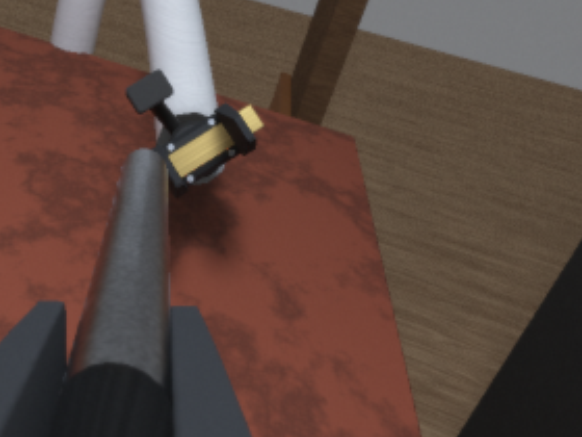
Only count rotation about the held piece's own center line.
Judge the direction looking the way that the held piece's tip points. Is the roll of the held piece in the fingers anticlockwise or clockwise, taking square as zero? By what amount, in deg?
clockwise, 14°
